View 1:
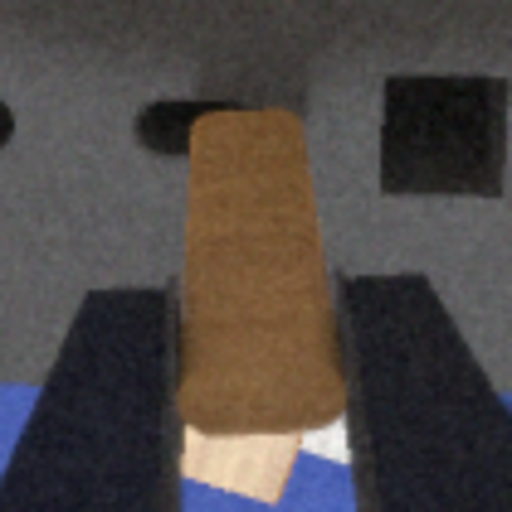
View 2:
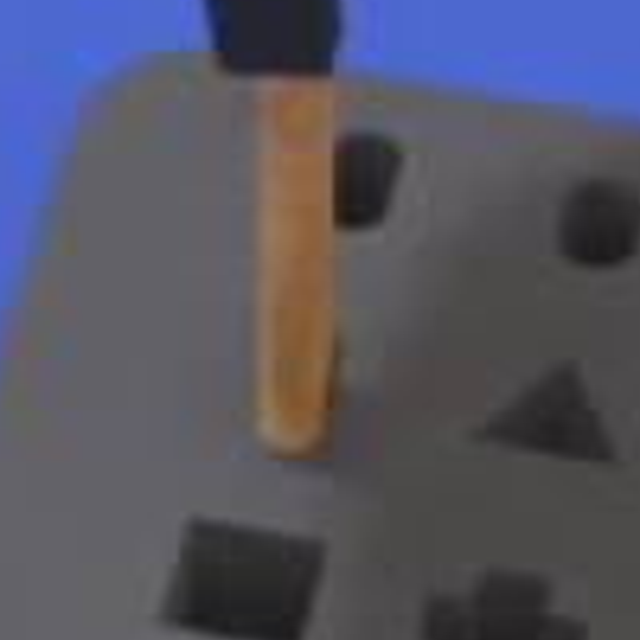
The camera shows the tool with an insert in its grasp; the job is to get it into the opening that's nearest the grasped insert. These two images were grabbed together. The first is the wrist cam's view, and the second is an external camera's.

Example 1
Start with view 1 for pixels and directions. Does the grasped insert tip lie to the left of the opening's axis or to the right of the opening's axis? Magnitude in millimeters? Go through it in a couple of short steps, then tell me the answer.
Tip at x=247, y=135, opening at x=194, y=129
Gap along the axis ≈ 2.0 mm
Pushed straight in, it lands at x=248, y=129
Its miss has a component of 54.1 px to the right
Scale that way ≈ 12.14 px/mm
Offset = 54.1 / 12.14 = 4.5 mm
=> 4.5 mm right
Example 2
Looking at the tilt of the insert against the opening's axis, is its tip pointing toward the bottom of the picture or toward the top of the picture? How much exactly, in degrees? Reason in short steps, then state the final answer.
Tip at x=247, y=135
50 mm back along its center line: x=260, y=359
If it were straight, that would be at x=205, y=342
The difference has a component of 17.5 px toward the bottom of the picture
At about 16.22 px/mm, that's 17.5 / 16.22 = 1.1 mm
Its back end leans asin(1.1 / 50) = 1° that way, so its tip points toward the top of the picture
=> 1 degree up
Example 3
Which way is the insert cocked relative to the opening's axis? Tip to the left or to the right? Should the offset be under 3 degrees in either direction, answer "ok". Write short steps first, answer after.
Tip at x=247, y=135
50 mm back along its center line: x=260, y=359
If it were straight, that would be at x=205, y=342
The difference has a component of 53.8 px to the right
At about 17.48 px/mm, that's 53.8 / 17.48 = 3.1 mm
Its back end leans asin(3.1 / 50) = 4° that way, so its tip points to the left
=> Left
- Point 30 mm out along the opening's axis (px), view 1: x=162, y=233
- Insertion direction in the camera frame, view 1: [-0.04, -0.15, 0.99]
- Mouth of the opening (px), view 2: x=304, y=373
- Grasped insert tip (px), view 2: x=294, y=400
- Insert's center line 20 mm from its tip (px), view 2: x=296, y=224
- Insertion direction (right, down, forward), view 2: [-0.01, 0.63, 0.77]
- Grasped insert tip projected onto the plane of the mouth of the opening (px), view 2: x=293, y=418
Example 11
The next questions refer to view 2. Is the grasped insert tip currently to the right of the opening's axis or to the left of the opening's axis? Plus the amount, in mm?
0.6 mm left
